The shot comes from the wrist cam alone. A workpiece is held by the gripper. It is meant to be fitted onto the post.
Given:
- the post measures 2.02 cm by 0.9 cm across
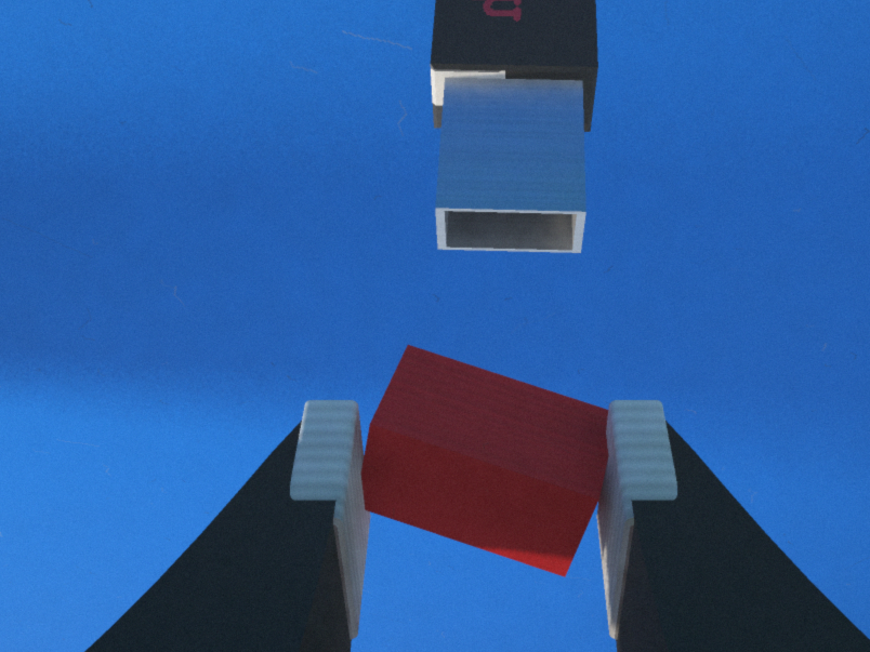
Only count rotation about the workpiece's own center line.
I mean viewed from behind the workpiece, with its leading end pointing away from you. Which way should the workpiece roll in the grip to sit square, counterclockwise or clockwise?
counterclockwise
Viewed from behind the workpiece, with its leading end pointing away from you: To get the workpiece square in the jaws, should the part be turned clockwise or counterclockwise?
counterclockwise
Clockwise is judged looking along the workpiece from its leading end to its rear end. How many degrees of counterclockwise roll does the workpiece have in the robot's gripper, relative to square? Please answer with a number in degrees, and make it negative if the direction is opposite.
12
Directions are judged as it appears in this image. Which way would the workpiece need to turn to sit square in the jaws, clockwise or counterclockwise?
counterclockwise
